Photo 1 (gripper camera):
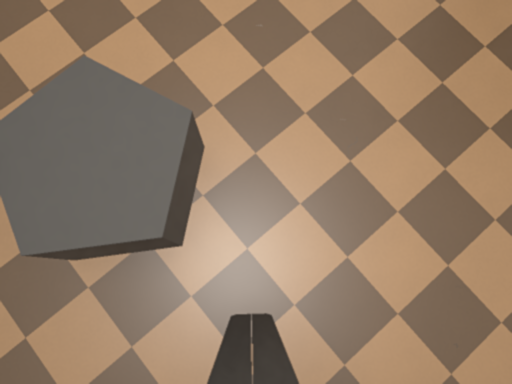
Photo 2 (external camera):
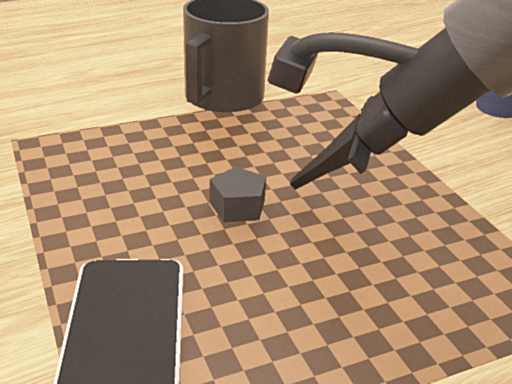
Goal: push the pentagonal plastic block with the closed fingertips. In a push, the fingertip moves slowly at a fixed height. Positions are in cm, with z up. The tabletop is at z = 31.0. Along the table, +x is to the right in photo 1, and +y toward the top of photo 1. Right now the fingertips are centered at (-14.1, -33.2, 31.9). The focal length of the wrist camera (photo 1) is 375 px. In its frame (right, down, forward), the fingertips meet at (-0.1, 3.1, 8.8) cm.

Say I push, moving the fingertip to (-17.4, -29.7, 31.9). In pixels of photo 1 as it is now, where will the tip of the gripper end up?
(122, 178)

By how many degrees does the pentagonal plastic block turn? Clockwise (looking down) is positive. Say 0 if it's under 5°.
0
